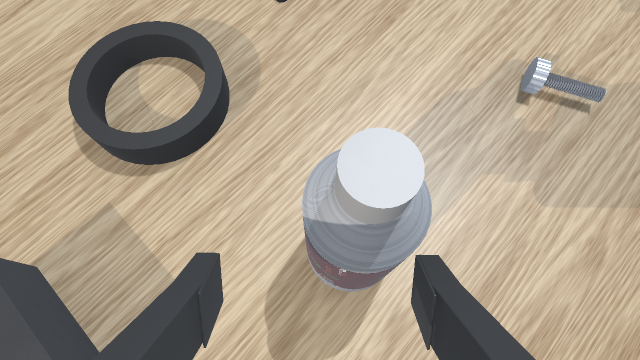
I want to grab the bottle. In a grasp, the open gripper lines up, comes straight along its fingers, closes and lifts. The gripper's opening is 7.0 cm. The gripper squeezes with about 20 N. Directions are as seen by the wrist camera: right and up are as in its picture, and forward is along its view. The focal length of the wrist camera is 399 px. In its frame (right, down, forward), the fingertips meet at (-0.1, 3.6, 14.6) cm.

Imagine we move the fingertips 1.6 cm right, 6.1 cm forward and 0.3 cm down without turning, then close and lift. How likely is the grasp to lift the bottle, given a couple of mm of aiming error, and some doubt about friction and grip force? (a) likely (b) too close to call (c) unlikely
a
